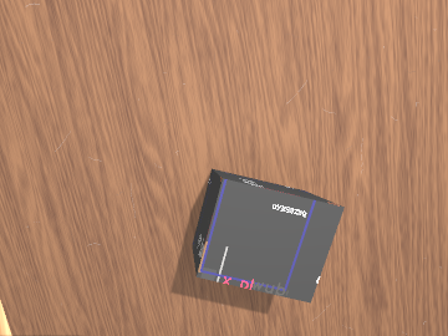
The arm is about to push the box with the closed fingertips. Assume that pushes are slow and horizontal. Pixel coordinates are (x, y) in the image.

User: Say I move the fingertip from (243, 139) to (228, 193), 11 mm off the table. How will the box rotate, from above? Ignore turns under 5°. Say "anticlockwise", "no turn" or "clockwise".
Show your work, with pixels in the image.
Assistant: In the image, it goes mostly down.
The center of mass is at (256, 229). Projected to the push's height, it's at (249, 221).
The push's line passes left of the center of mass.
Pushing down, left of the center of mass, turns it counterclockwise.
Answer: anticlockwise
